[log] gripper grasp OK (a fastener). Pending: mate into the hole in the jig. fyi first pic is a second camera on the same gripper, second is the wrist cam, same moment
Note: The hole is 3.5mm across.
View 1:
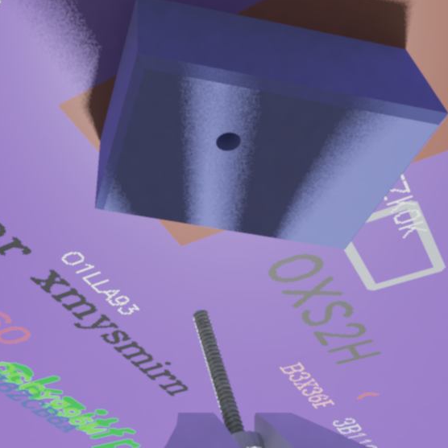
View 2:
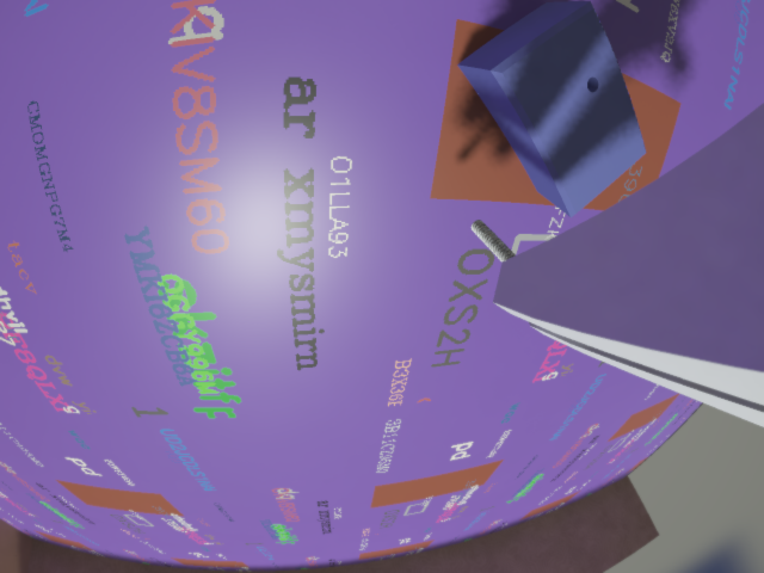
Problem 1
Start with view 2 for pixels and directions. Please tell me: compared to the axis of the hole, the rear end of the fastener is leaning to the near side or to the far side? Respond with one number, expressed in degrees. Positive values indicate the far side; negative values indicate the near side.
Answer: 10
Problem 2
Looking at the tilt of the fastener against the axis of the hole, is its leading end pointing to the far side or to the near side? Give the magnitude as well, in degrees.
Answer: 10° to the near side
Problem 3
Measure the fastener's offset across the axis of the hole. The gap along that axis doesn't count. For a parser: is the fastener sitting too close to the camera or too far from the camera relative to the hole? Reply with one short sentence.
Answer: It is too close to the camera.
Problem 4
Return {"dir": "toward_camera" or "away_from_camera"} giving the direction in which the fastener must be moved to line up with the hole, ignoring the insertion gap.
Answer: {"dir": "away_from_camera"}
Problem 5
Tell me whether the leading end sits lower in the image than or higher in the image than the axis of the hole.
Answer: Lower
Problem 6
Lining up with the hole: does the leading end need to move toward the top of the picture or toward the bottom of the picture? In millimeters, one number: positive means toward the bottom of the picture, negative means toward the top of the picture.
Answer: -39.6
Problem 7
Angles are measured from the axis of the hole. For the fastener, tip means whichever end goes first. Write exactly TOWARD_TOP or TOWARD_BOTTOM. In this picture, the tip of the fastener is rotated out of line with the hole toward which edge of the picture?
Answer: TOWARD_TOP
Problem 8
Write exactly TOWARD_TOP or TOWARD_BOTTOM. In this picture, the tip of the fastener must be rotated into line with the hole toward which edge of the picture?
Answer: TOWARD_BOTTOM
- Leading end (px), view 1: [199, 313]
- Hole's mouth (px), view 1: [228, 141]
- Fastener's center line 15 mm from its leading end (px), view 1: [223, 392]
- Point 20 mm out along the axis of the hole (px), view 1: [249, 258]
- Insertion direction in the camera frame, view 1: [0.03, -0.65, 0.76]
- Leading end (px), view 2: [476, 225]
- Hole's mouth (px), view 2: [592, 84]
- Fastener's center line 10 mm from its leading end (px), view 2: [503, 252]
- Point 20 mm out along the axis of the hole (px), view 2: [664, 108]
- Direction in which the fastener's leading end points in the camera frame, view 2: [-0.35, -0.65, 0.68]
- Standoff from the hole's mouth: 1.3 mm
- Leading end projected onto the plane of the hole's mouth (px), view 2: [474, 222]
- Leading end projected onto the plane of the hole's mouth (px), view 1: [199, 307]
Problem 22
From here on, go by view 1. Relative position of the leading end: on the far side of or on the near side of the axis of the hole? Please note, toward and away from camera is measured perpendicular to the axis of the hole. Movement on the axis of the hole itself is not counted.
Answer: Far side
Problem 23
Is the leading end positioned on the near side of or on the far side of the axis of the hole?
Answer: Far side
